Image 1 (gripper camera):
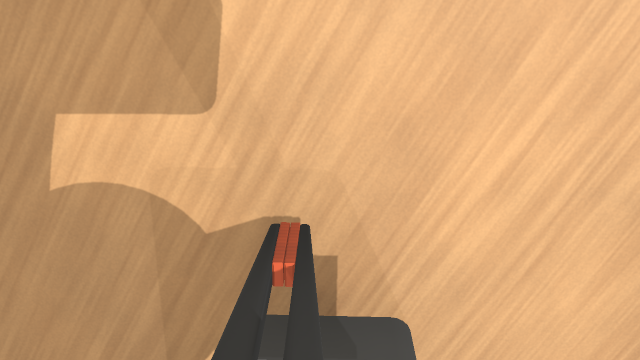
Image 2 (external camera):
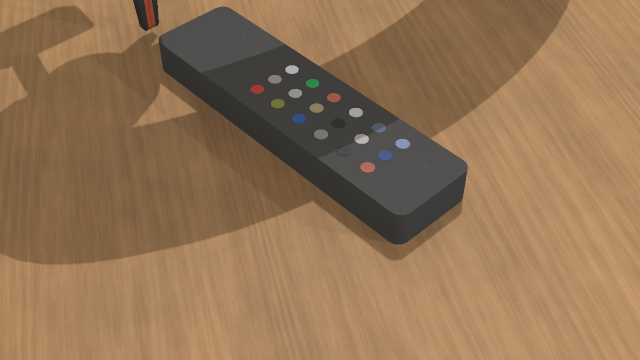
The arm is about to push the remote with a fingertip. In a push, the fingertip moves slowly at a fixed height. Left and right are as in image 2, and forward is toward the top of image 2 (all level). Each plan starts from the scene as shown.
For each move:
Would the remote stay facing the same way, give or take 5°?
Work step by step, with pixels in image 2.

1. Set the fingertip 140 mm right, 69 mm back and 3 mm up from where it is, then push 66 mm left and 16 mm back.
Center of mass: [300, 112]
Path: [393, 96] to [267, 116]
Looking along the push, its line passes 2 mm right of the center of mass.
That leaves almost no lever to turn it.
Answer: Yes.

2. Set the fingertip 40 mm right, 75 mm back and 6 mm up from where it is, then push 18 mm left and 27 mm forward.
Center of mass: [300, 112]
Path: [204, 100] to [175, 68]
Looking along the push, its line passes 38 mm left of the center of mass.
The fingertip meets that side 81° from head-on, so it slides along it, and the force ends up near the center of mass.
Answer: Yes.

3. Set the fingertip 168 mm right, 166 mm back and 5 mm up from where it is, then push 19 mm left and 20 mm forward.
Center of mass: [300, 112]
Path: [469, 230] to [424, 199]
Looking along the push, its line passes 1 mm left of the center of mass.
That leaves almost no lever to turn it.
Answer: Yes.
